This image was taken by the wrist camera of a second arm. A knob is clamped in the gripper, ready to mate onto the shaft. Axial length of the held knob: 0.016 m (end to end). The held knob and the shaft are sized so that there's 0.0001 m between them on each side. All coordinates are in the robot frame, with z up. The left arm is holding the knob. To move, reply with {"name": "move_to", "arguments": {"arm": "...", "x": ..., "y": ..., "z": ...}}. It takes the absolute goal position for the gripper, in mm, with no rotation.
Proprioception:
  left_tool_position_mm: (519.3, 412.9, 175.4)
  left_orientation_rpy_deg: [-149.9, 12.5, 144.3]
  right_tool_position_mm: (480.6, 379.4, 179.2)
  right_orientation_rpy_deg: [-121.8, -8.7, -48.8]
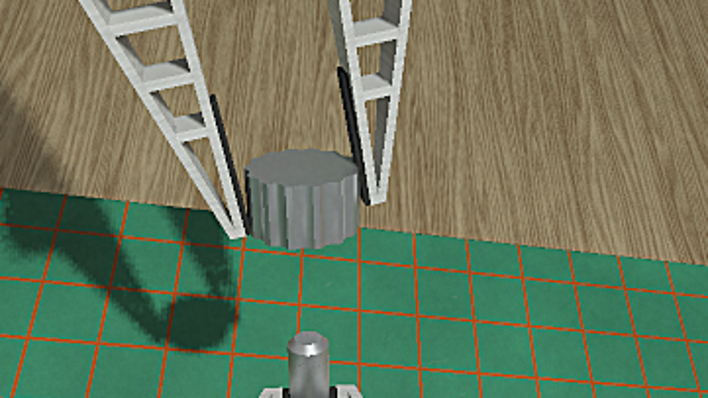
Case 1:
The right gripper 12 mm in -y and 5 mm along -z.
{"name": "move_to", "arguments": {"arm": "right", "x": 480.6, "y": 367.4, "z": 174.2}}
